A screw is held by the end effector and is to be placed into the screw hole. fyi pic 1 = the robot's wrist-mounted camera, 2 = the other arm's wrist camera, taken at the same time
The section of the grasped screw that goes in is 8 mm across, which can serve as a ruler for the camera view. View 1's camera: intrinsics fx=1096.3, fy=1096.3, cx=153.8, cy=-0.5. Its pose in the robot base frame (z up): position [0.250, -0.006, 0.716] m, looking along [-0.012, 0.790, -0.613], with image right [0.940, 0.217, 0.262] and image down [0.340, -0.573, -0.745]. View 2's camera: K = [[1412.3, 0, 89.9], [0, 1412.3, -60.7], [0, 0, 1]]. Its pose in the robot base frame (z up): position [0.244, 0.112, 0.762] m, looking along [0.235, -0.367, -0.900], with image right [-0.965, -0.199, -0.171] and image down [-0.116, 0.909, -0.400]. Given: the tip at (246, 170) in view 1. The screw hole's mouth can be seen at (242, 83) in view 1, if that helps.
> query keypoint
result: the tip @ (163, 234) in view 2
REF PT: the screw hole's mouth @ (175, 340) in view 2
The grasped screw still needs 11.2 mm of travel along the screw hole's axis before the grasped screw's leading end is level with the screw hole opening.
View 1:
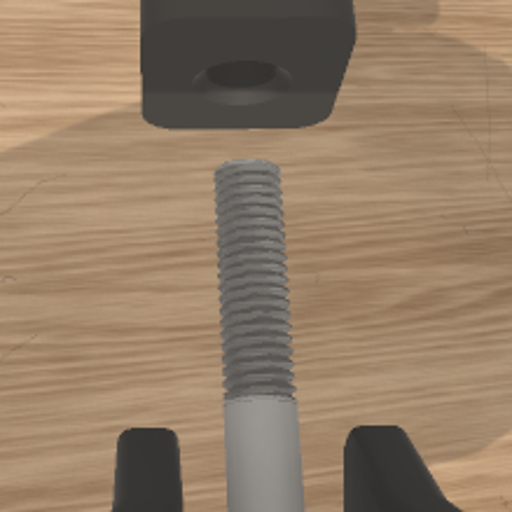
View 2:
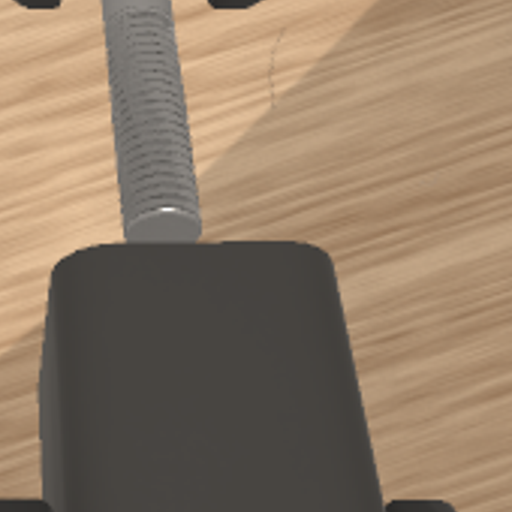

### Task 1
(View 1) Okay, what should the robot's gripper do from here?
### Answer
It's lined up and straight, so guide it straight in.
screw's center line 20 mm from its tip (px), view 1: (256, 344)
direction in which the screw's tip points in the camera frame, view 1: [-0.01, -0.86, 0.51]
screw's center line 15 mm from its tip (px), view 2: (148, 111)
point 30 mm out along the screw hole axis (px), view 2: (145, 82)
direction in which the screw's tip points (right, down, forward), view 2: [0.06, 0.72, -0.70]
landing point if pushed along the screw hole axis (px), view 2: (175, 340)
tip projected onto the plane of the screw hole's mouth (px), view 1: (242, 83)
